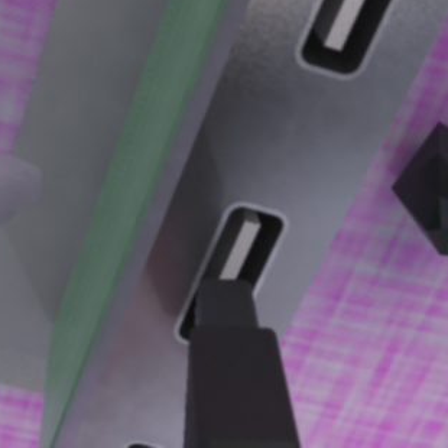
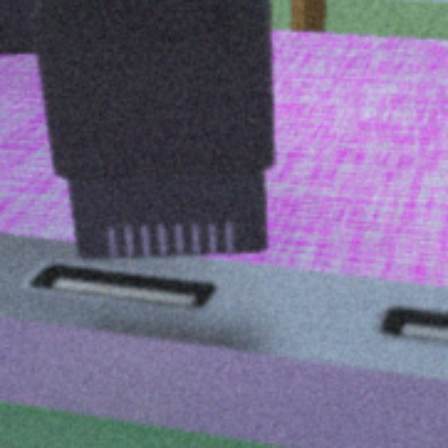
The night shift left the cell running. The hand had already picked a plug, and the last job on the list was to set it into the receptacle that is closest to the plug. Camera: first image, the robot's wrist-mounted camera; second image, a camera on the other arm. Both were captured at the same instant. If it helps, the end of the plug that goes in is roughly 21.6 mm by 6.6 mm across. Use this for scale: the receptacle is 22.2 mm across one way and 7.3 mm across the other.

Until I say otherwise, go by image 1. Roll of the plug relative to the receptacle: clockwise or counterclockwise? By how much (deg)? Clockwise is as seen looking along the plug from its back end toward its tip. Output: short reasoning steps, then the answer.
Across its tip, its midline runs from (193, 348) to (246, 350)
Matched to the receptacle, that would run from (195, 342) to (244, 356)
So it's rolled about 17° counterclockwise
So: counterclockwise, 17°
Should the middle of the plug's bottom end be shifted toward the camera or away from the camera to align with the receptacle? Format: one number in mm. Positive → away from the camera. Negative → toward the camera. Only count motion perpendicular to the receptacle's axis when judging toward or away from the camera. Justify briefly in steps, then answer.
Image 1: tip at (219, 349), receptacle at (229, 280)
Image 2: tip at (173, 244), receptacle at (122, 285)
Let g be the gap along the axis, d the offset away from image 1's camera, and s the offset to the right in image 1
s ≈ -2.8 mm
In image 1 it looks 8.2 mm out along the axis: 0.61 g + 0.8 d + 0.02 s = 8.2
In image 2 it looks 4.4 mm out along the axis: 0.9 g + 0.04 d + 0.43 s = 4.4
Solving: g = 6.0 mm, d = 5.8 mm
So: -5.8
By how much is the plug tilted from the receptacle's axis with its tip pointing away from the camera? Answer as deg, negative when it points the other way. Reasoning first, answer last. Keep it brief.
If it were straight, the plug would be seen about 42° from end-on
It's seen about 39° from end-on
Its back end leans 42 - 39 = 3° toward the camera, so its tip points away from the camera
So: 3
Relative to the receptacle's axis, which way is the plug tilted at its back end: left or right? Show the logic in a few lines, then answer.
Tip at (219, 349)
10 mm back along its center line: (226, 405)
If it were straight, that would be at (229, 408)
The difference has a component of 2.6 px left
At about 8.65 px/mm, that's 2.6 / 8.65 = 0.3 mm
Its back end leans asin(0.3 / 10) = 2° that way, so its tip points right
So: left
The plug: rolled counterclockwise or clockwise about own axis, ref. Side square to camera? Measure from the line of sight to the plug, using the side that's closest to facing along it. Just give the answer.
clockwise
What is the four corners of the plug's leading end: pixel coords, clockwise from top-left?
(197, 276), (252, 278), (240, 416), (189, 414)
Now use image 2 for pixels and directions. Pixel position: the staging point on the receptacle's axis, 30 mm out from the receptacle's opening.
(104, 25)
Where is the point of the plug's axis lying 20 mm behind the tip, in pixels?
(159, 71)
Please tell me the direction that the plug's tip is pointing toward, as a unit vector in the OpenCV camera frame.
[0.04, 0.82, 0.56]
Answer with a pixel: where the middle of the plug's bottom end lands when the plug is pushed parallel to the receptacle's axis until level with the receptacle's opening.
(175, 291)
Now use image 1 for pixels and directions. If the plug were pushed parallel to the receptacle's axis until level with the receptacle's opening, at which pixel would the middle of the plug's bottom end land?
(214, 318)
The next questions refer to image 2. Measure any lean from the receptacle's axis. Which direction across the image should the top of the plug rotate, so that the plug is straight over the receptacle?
Right
